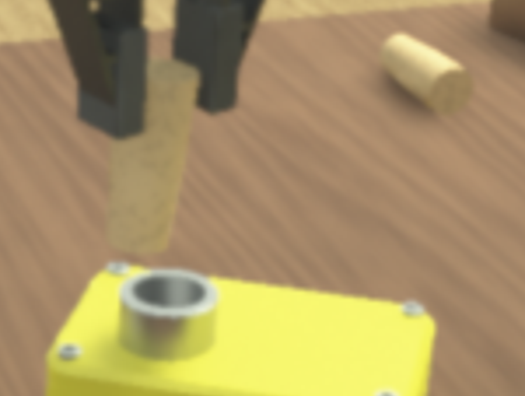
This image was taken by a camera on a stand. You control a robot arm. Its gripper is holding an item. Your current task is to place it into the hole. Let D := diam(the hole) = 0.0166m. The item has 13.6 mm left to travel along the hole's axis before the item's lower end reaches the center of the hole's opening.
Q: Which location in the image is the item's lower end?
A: (136, 241)
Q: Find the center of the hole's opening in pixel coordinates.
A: (169, 291)
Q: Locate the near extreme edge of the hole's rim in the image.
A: (168, 308)
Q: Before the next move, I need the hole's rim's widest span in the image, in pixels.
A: 75 px
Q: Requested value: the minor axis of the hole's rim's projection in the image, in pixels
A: 34 px
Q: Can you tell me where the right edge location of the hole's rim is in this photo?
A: (206, 292)
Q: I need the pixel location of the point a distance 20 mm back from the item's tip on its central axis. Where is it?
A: (147, 154)
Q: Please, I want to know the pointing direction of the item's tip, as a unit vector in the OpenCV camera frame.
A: [-0.10, 0.90, 0.43]
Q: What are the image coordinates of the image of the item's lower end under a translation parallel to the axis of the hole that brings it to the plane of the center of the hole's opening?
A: (134, 297)
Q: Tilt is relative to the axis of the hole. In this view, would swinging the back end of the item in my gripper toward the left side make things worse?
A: No
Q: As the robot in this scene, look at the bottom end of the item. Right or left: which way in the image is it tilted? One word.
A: left
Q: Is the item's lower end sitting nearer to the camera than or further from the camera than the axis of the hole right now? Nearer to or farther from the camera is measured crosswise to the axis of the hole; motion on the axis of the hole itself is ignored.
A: nearer
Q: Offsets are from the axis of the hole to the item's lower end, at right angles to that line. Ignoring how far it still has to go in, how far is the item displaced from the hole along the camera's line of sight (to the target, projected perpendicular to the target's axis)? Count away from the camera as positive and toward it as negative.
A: -3.9 mm
